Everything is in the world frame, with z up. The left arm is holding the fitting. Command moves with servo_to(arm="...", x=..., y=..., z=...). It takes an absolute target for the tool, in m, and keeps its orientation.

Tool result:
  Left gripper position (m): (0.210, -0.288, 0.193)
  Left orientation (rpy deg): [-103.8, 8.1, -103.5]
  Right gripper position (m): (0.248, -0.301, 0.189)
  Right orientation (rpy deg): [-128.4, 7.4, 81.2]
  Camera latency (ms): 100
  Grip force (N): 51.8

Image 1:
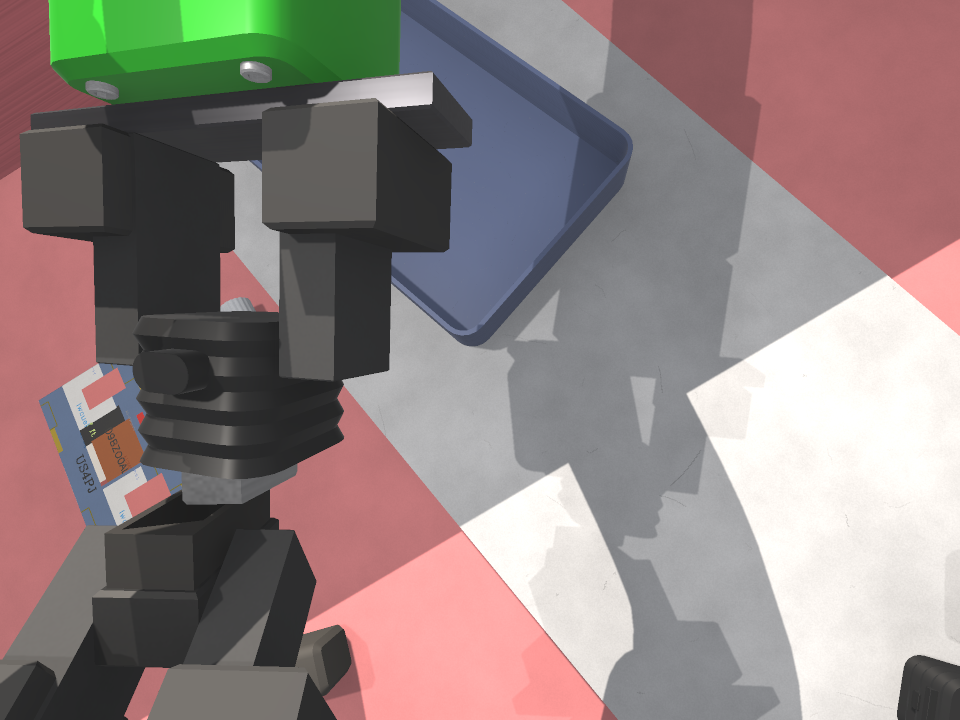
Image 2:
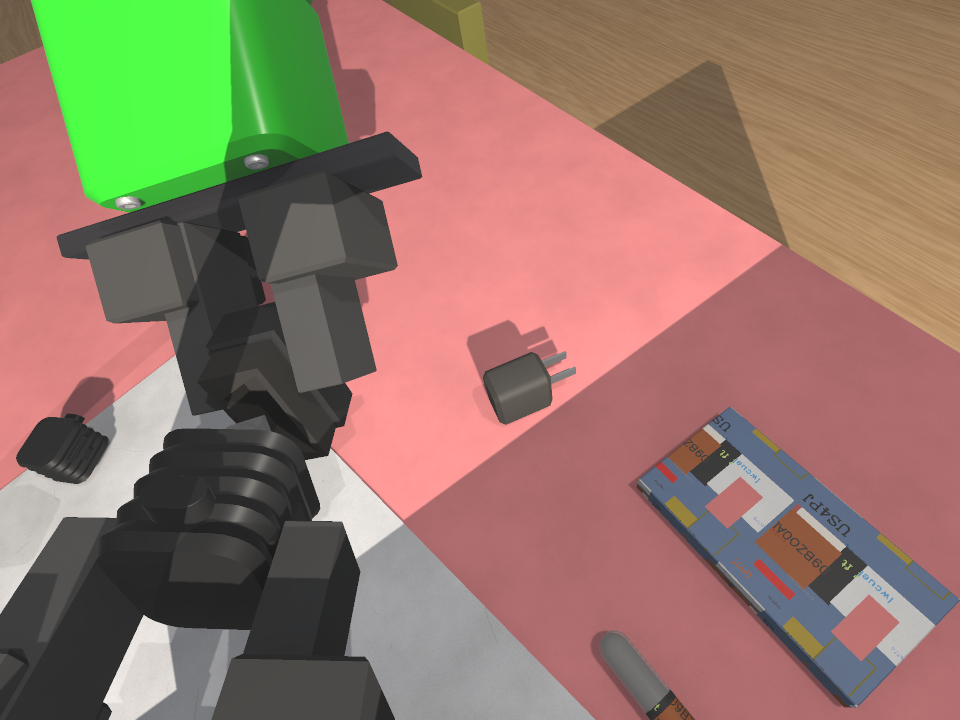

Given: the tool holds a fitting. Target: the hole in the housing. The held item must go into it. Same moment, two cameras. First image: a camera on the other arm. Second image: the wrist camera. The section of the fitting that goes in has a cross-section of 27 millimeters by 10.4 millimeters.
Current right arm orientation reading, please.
[-128.4, 7.4, 81.2]
